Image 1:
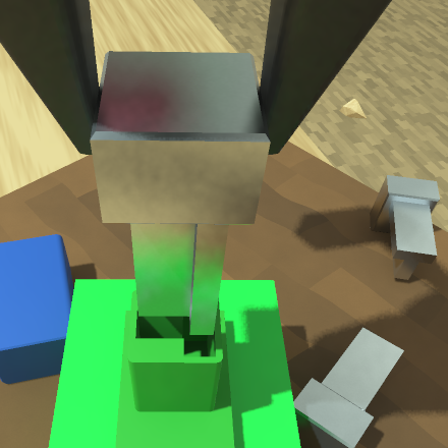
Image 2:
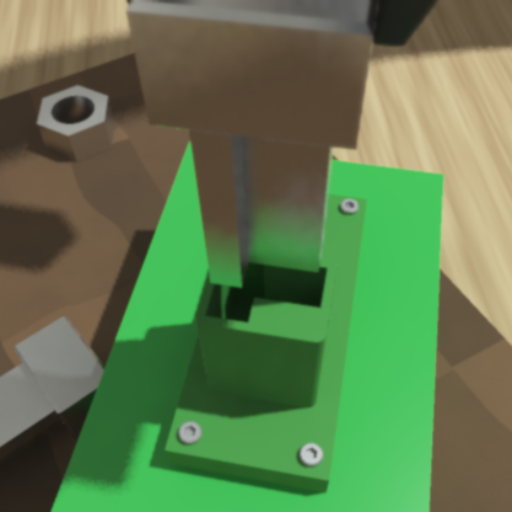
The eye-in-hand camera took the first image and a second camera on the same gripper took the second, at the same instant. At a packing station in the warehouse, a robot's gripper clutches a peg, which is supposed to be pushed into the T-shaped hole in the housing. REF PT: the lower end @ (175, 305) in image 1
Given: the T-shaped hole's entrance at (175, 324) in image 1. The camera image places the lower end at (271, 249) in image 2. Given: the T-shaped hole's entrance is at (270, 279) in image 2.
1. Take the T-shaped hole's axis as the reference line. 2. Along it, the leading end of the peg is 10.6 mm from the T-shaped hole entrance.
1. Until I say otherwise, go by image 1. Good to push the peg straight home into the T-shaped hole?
Yes. It's lined up and straight, so slide it straight in.
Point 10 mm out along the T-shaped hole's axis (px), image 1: (175, 305)
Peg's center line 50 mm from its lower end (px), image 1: (178, 163)
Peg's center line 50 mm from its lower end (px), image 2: (270, 53)
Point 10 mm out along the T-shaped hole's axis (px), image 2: (270, 253)
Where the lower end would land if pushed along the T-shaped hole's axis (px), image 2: (271, 277)
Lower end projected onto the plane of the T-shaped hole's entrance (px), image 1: (175, 325)
